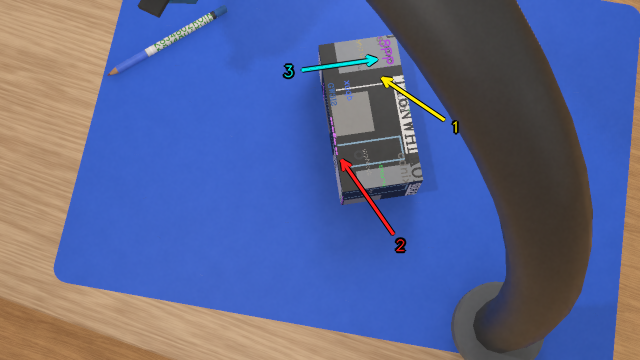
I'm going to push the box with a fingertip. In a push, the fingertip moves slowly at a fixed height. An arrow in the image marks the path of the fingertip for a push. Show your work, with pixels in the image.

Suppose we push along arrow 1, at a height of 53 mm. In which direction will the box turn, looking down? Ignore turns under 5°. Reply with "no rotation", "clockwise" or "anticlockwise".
Center of mass: (367, 120)
Path: (443, 119) to (382, 78)
Looking along the push, its line passes 39 mm right of the center of mass.
Pushing on the right turns it counterclockwise.
Answer: anticlockwise
